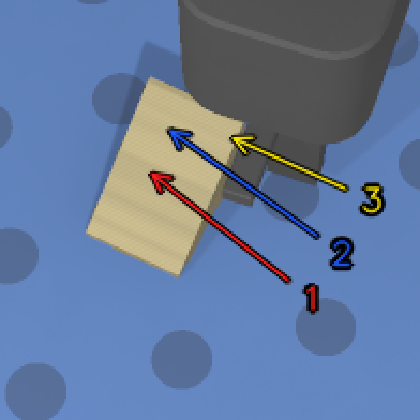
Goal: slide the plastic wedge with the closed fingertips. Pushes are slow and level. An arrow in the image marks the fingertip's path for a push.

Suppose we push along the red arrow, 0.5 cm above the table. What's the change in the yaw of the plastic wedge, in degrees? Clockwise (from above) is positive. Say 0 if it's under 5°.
32
